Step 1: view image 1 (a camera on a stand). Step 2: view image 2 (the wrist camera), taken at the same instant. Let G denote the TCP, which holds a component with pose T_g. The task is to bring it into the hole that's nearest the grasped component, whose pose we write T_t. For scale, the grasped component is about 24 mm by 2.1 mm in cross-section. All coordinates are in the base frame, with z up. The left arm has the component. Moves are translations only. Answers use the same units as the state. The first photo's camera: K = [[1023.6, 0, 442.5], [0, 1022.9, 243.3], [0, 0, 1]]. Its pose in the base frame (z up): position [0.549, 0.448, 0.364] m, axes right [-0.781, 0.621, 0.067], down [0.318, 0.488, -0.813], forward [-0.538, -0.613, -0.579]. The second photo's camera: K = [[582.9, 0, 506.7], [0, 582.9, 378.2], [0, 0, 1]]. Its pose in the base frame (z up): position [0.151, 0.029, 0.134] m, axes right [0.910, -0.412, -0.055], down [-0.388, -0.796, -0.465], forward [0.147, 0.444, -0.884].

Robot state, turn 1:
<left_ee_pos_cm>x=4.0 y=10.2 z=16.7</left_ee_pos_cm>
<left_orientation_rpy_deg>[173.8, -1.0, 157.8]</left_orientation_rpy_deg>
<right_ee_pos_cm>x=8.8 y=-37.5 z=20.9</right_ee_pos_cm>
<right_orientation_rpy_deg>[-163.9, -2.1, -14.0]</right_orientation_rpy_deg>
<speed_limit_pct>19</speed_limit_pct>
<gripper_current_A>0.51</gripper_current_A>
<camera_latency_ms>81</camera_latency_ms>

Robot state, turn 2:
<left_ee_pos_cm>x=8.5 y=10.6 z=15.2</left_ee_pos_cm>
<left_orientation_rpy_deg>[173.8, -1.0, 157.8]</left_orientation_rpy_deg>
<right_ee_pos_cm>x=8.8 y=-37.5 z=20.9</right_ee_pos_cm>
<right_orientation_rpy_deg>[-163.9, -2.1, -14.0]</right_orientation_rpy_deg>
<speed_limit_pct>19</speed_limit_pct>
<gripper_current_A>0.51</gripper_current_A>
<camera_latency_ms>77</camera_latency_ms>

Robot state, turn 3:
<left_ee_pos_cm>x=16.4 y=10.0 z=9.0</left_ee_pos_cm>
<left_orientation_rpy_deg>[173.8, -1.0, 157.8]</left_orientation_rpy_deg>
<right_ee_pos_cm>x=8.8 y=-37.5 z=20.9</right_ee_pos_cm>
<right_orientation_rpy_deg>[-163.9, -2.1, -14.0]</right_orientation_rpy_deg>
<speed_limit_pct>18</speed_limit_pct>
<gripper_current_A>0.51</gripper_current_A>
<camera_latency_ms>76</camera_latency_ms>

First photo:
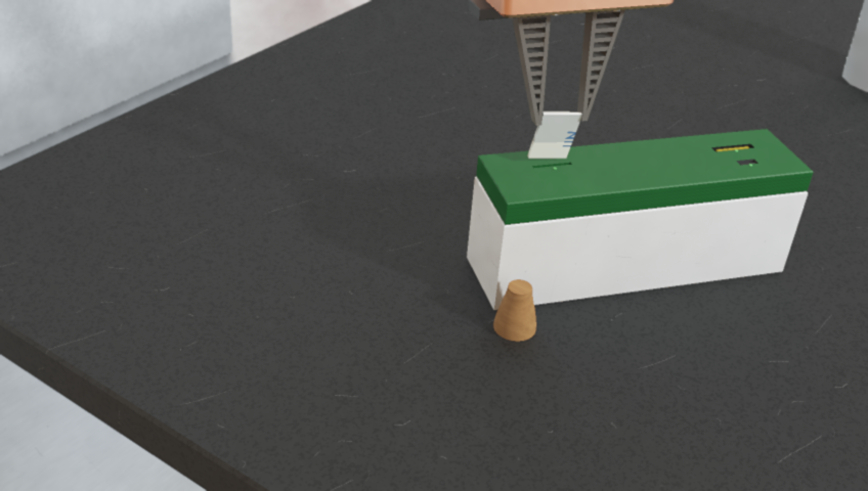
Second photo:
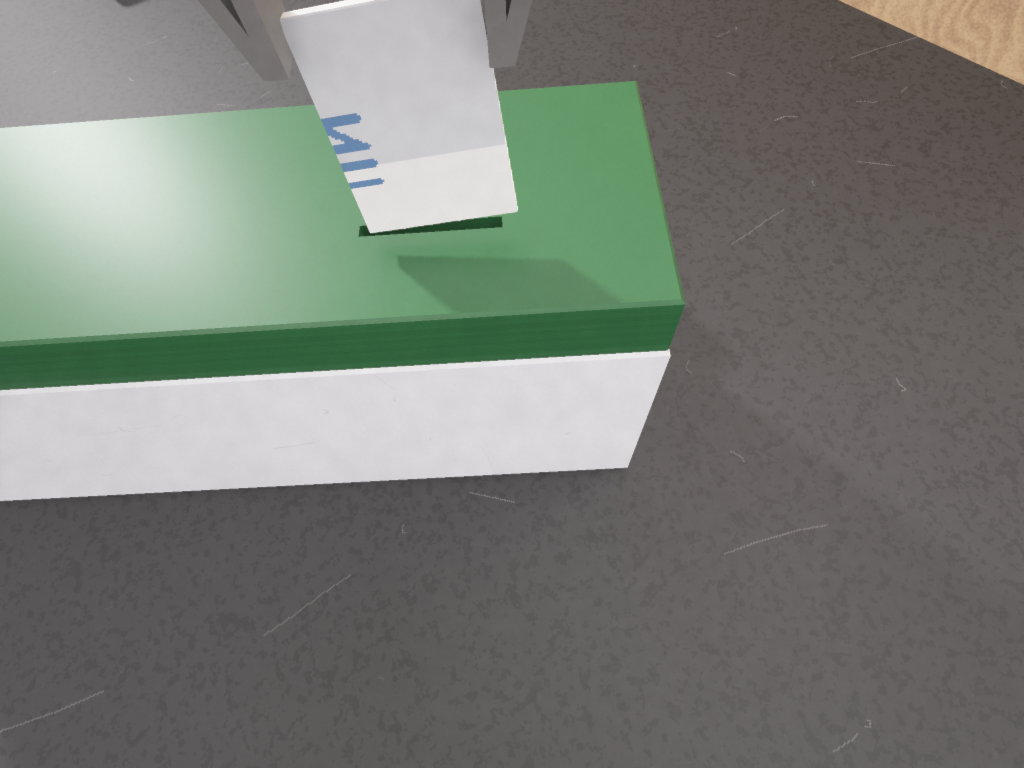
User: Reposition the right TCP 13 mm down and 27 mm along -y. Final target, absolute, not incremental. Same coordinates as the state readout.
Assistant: x=8.8 y=-40.2 z=19.6
